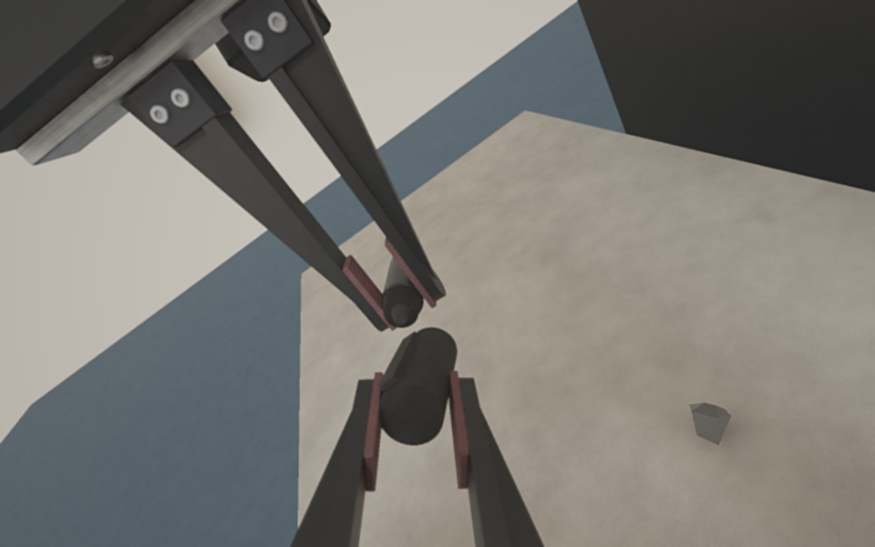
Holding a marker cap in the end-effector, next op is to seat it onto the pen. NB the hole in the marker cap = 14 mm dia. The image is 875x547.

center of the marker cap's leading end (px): x=432, y=350
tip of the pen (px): x=400, y=319
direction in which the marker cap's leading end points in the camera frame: [0.13, -0.23, 0.97]
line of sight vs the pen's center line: 30°
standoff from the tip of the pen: 1.9 mm
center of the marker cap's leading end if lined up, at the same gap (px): x=399, y=322
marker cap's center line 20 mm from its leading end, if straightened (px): x=432, y=387
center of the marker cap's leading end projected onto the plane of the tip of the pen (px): x=432, y=347
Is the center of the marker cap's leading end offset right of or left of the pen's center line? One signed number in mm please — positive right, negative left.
11.6
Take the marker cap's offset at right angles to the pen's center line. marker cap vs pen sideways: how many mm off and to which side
11.6 mm, right
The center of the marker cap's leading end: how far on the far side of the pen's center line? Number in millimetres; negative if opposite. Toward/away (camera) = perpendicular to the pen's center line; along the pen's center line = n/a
9.9
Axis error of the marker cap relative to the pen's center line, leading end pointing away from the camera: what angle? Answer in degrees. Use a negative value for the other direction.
9
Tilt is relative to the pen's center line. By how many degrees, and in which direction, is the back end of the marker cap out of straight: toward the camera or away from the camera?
9°, toward the camera
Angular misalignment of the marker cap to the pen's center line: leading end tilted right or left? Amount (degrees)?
8° right
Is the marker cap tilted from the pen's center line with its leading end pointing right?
yes
